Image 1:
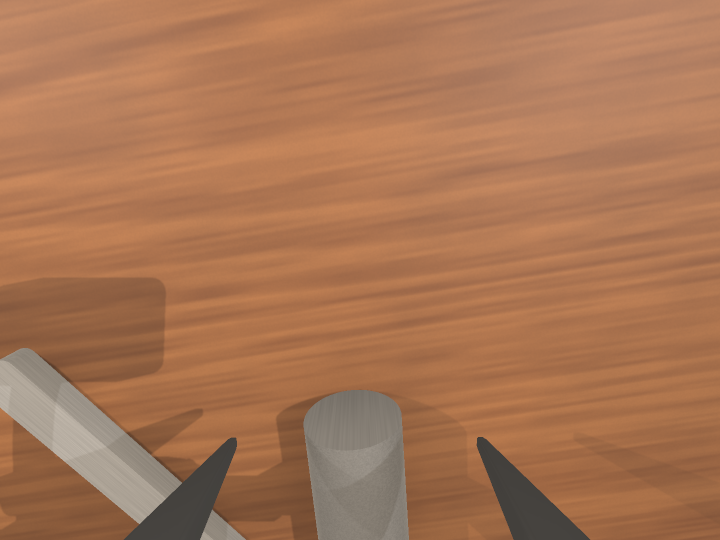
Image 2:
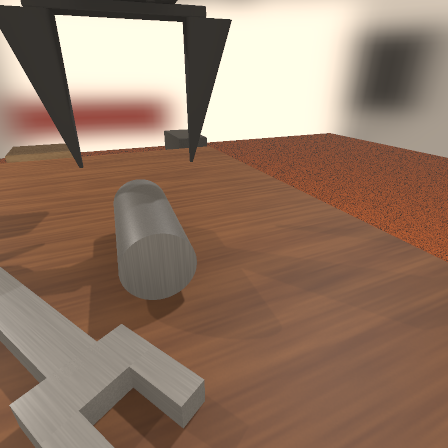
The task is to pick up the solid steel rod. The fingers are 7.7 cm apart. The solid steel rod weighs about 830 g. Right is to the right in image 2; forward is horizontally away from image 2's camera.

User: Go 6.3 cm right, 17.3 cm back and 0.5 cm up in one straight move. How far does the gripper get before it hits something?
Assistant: All the way
